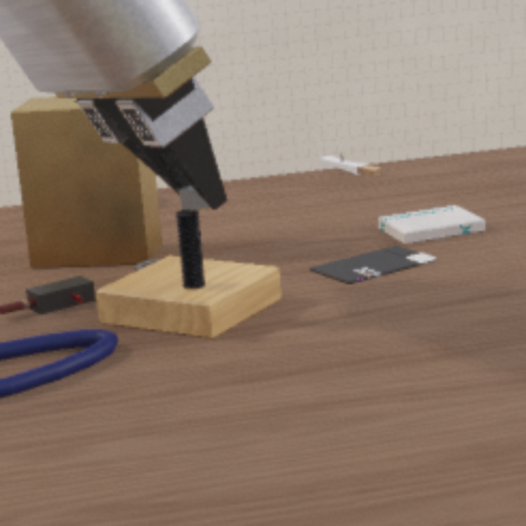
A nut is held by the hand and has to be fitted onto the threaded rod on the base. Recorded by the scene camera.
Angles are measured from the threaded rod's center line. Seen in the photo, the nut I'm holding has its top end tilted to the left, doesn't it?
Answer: Yes
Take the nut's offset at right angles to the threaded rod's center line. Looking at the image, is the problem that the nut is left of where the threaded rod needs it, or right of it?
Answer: It's right of it.
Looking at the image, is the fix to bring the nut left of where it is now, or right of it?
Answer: The fix is to bring it left.
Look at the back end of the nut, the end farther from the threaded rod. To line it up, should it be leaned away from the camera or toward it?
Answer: Toward it
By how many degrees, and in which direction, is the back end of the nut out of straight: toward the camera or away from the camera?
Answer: 6°, away from the camera
